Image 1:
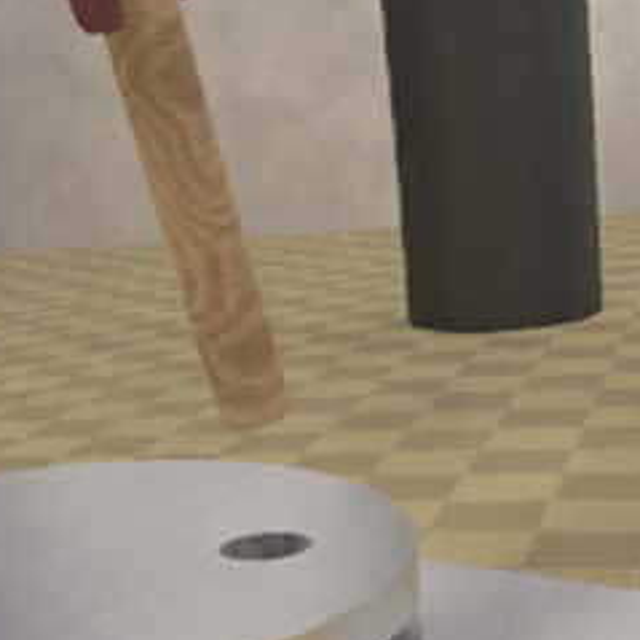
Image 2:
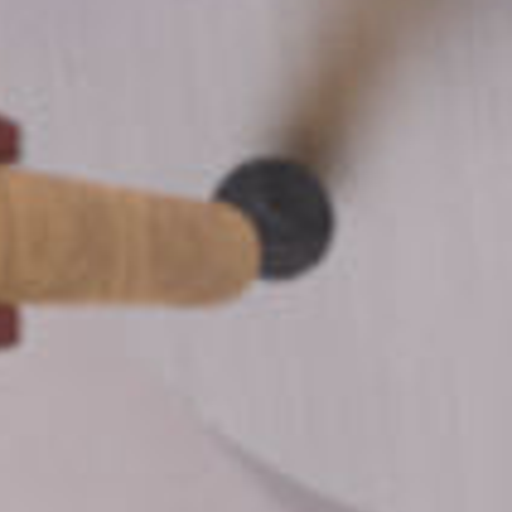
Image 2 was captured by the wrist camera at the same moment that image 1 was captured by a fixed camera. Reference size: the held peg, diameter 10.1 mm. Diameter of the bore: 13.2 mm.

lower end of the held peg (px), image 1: [256, 414]
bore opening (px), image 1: [265, 546]
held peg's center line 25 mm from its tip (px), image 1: [206, 241]
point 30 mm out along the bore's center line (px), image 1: [246, 332]
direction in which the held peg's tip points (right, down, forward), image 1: [0.27, 0.87, 0.41]
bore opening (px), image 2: [271, 219]
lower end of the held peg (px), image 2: [207, 255]
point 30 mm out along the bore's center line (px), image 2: [192, 294]
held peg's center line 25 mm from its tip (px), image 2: [123, 247]
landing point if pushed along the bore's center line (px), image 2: [257, 210]
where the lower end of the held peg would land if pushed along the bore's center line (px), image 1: [268, 549]

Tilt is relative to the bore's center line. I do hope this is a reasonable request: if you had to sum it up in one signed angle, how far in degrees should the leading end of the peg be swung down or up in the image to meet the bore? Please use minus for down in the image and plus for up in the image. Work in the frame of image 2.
+15°

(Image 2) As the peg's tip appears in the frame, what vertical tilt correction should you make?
Tip tilted up

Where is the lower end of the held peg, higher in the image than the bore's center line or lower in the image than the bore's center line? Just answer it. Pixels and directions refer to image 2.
higher

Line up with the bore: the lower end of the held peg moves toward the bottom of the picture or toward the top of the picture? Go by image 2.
down

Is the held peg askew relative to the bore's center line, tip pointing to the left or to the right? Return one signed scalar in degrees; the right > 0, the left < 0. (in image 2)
1
